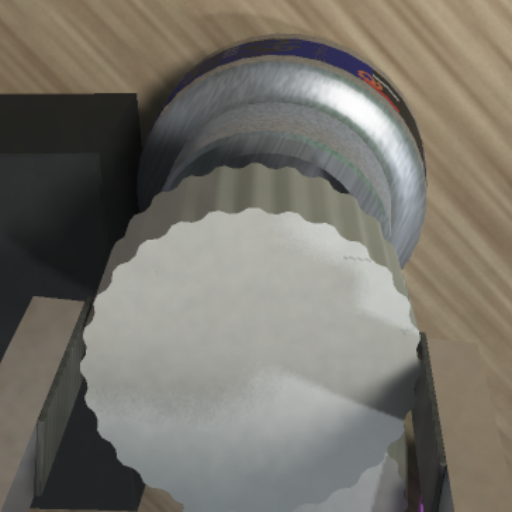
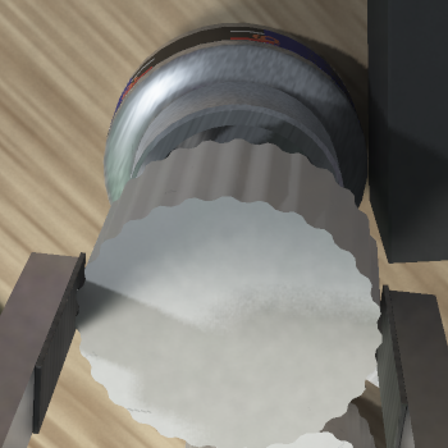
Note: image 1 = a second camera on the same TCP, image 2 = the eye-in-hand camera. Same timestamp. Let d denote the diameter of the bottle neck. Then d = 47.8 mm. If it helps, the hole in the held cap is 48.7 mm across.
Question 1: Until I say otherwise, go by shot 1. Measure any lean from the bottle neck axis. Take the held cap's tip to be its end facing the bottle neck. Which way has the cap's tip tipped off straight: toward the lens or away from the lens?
Away from the lens, by 6°.
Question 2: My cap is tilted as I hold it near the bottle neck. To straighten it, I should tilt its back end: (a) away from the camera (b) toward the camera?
a
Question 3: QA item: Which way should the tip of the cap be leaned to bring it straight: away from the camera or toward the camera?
The tip should be leaned 6° toward the camera.
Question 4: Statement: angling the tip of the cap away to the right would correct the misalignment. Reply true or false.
true
